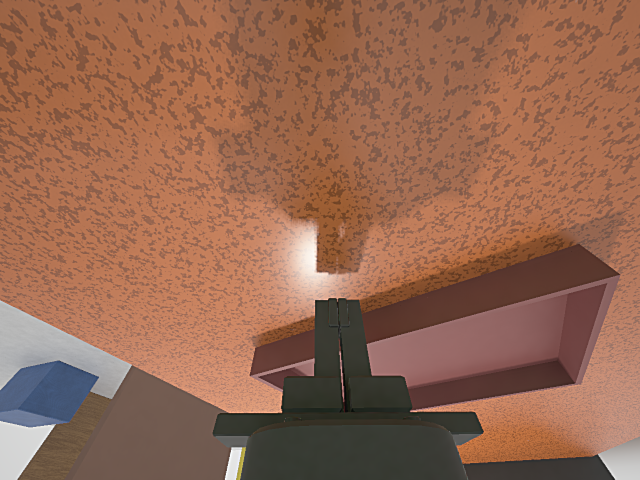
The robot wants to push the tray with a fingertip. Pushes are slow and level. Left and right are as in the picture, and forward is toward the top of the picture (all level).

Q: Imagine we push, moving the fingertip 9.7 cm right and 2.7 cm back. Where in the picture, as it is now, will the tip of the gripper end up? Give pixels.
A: (496, 330)

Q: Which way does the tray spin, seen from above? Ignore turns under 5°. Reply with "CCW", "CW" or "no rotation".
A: CW

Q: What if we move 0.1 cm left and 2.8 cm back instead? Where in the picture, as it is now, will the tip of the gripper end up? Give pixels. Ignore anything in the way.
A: (333, 332)

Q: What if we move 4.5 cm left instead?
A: (250, 305)

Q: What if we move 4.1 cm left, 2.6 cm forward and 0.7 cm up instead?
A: (245, 282)
